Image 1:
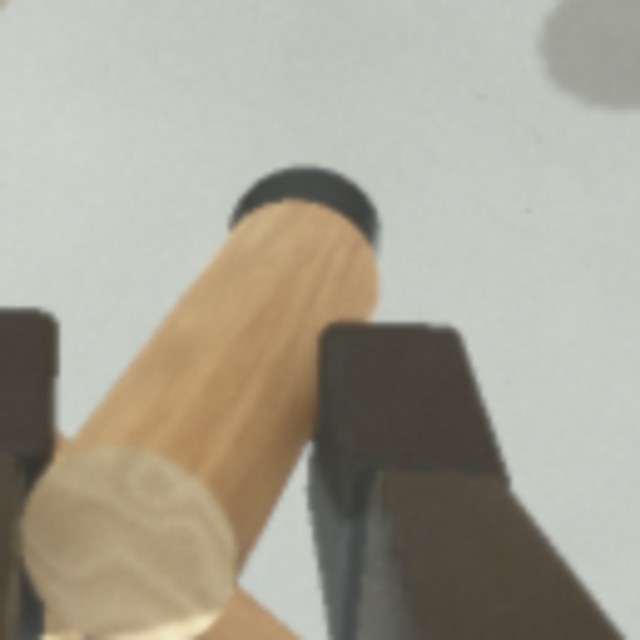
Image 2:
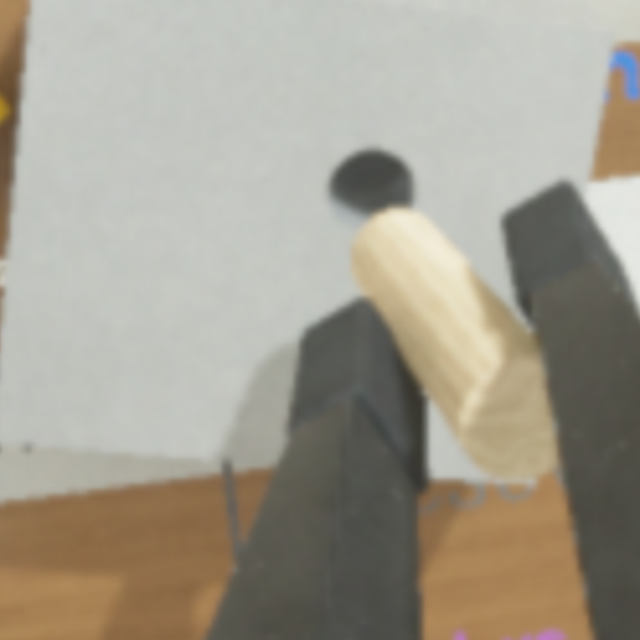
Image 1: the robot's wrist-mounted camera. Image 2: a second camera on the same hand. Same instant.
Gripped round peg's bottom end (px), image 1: (298, 280)
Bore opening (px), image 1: (304, 239)
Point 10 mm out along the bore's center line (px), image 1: (304, 283)
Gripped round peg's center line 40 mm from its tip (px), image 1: (162, 494)
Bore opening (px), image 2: (371, 191)
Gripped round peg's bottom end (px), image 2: (395, 256)
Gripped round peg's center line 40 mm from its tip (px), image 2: (496, 384)
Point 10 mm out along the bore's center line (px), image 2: (375, 217)
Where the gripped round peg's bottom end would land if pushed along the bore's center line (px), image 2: (387, 207)
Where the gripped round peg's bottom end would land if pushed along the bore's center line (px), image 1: (299, 201)

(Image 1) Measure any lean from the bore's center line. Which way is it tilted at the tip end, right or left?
right

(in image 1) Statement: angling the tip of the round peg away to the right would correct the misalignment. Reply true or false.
false

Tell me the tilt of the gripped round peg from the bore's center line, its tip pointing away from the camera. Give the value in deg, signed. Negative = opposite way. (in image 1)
3

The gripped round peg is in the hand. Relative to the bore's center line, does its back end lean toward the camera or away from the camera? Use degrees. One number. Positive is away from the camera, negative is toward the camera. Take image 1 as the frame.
-3

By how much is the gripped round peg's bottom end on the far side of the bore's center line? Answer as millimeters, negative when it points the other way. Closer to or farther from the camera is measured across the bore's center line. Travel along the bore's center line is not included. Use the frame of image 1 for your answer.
-3.3

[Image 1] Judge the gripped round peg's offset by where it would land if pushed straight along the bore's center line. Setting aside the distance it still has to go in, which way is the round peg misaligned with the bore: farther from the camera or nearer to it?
Nearer
